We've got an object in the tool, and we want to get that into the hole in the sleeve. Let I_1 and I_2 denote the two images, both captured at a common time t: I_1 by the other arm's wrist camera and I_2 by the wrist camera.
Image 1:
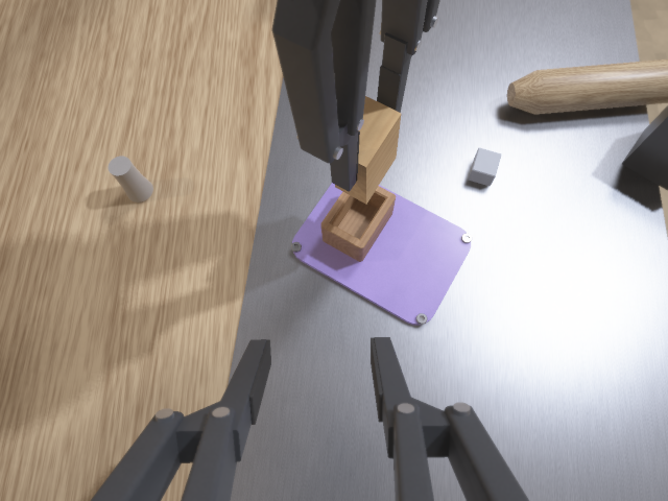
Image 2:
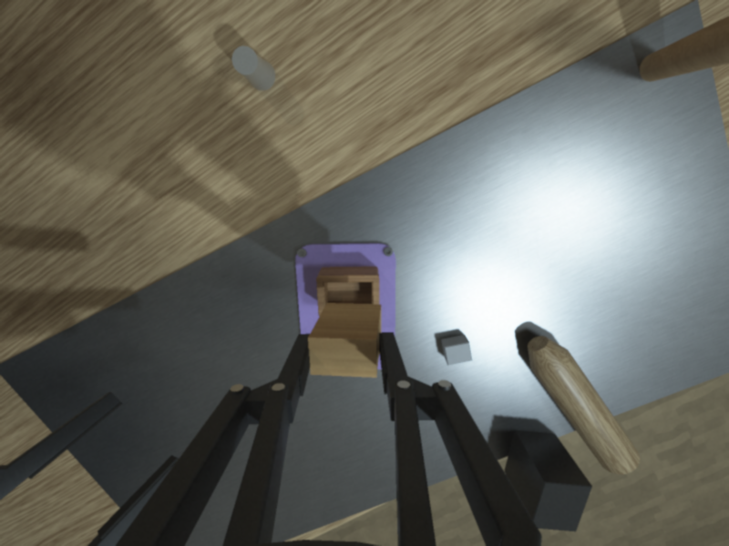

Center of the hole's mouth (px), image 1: [358, 210]
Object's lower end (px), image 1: [365, 172]
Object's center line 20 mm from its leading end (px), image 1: [365, 154]
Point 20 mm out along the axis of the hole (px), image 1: [359, 194]
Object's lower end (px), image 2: [354, 319]
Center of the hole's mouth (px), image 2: [348, 296]
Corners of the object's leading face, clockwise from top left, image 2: [326, 303], [381, 304], [381, 335], [328, 333]
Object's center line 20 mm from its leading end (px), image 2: [349, 335]
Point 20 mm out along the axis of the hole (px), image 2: [346, 308]
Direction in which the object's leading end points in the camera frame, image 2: [0.10, -0.29, 0.95]
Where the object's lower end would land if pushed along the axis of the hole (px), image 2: [356, 297]
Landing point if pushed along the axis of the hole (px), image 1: [363, 203]
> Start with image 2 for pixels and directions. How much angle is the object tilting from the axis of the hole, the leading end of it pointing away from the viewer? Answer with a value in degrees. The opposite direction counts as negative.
-1
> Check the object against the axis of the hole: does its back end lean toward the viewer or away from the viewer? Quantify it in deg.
1° away
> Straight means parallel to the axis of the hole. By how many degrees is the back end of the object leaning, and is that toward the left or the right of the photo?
5°, toward the left.
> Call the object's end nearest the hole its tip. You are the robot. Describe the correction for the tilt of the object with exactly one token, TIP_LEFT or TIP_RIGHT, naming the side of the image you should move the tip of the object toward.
TIP_LEFT
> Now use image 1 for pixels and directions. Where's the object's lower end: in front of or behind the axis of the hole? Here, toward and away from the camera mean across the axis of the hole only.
Behind
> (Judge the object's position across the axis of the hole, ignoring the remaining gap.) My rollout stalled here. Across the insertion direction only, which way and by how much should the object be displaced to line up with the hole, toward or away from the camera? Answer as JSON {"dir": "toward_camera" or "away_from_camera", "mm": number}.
{"dir": "toward_camera", "mm": 5}
